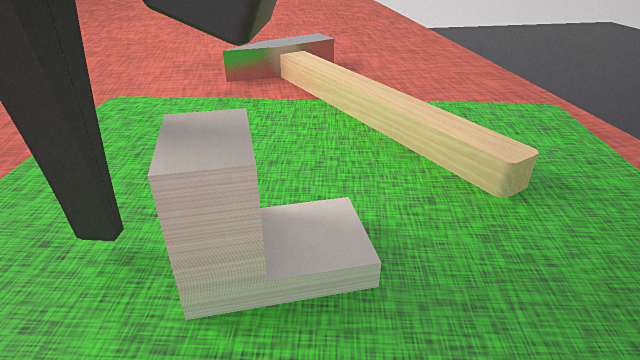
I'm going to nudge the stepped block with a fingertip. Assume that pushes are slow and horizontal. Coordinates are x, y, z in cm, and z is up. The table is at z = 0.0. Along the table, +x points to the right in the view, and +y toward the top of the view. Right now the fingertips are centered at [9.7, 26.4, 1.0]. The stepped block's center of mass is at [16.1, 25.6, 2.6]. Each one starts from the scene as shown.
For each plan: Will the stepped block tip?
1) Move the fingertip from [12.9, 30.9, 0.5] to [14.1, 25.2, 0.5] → No.
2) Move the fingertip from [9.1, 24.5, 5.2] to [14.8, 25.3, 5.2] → No.
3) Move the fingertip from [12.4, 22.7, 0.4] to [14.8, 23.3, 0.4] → No.
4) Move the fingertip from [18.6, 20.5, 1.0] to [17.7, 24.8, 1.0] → No.
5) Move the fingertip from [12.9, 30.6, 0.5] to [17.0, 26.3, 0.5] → No.
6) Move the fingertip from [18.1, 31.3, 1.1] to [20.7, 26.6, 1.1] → No.
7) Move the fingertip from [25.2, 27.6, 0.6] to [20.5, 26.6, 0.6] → No.
